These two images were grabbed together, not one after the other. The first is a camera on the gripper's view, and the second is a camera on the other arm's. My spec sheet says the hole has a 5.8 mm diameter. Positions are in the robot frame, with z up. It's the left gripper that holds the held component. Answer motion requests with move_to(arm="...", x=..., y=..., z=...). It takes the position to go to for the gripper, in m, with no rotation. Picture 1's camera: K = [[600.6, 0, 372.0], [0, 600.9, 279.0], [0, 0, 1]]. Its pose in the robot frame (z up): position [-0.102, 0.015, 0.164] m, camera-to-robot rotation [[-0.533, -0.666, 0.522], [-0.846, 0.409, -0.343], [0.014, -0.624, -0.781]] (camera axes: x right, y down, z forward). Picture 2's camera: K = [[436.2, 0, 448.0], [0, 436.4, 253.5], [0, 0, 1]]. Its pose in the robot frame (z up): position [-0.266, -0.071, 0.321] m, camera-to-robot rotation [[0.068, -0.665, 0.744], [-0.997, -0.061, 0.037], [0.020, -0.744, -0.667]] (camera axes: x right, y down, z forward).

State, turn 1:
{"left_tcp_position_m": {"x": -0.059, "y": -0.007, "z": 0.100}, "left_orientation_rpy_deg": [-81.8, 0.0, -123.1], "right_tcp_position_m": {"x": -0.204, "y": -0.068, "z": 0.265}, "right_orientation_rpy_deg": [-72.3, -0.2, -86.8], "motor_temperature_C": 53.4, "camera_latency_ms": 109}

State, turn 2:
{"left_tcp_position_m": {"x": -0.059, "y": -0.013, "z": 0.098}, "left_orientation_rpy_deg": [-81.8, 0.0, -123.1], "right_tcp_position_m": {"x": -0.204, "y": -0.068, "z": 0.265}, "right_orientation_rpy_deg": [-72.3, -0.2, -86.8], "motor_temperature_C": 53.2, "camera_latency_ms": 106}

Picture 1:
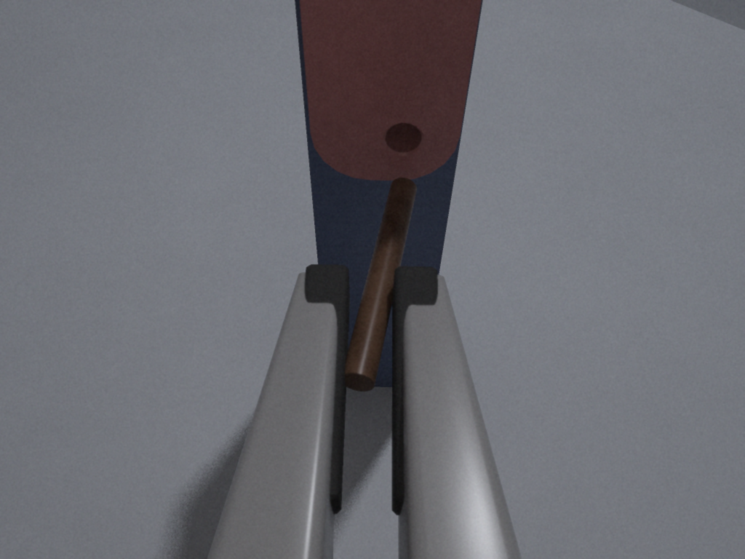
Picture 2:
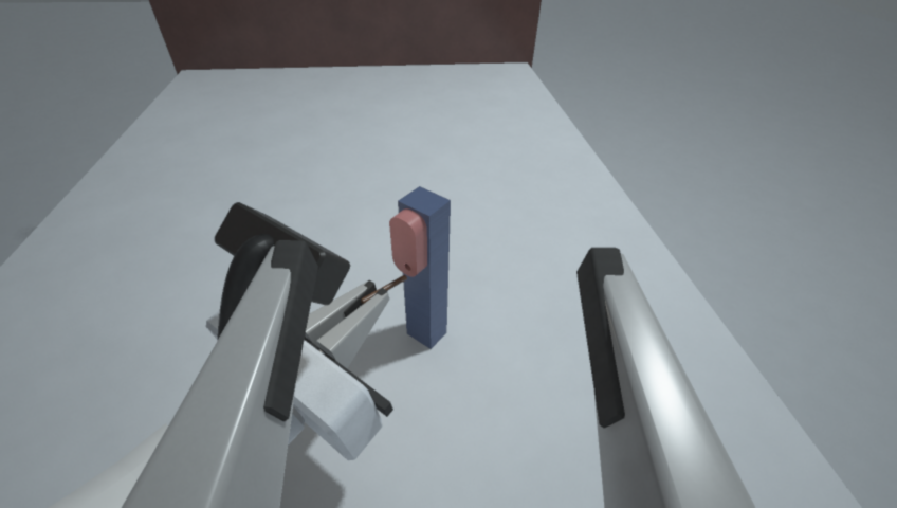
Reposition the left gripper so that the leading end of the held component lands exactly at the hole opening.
move_to(arm="left", x=-0.056, y=-0.014, z=0.105)

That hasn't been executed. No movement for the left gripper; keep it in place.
move_to(arm="left", x=-0.059, y=-0.013, z=0.098)
